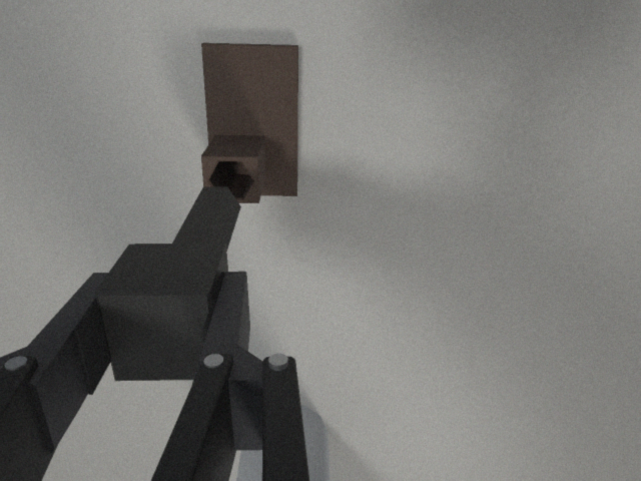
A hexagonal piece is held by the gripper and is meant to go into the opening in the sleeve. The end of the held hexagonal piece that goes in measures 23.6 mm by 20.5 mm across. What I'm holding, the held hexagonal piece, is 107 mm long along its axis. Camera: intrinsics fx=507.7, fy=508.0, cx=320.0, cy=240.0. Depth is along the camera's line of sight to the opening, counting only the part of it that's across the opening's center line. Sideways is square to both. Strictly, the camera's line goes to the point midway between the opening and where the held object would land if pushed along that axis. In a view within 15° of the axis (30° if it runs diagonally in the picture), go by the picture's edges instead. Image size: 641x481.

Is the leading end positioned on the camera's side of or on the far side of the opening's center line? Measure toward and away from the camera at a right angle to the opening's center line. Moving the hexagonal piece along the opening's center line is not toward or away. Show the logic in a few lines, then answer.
Leading end at x=217, y=206, opening at x=230, y=180
Gap along the axis ≈ 46.9 mm
Pushed straight in, it lands at x=230, y=176
Its miss has a component of 3.8 px towards the camera
Scale that way ≈ 1.63 px/mm
Offset = 3.8 / 1.63 = 2.3 mm
Final answer: camera's side

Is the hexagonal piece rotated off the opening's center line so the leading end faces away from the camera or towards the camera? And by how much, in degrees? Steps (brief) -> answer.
Leading end at x=217, y=206
50 mm back along its center line: x=197, y=252
If it were straight, that would be at x=197, y=251
The difference has a component of 0.5 px away from the camera
At about 2.19 px/mm, that's 0.5 / 2.19 = 0.2 mm
Its rear end leans asin(0.2 / 50) = 0° that way
Final answer: 0°

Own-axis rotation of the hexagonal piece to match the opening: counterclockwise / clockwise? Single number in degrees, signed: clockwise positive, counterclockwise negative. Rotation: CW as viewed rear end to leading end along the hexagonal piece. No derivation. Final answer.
1

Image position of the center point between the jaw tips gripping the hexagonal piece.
x=173, y=301

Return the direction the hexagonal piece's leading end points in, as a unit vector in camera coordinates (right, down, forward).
[-0.02, -0.43, 0.90]

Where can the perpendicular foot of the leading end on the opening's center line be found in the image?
x=217, y=211

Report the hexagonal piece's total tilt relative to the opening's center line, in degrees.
0°
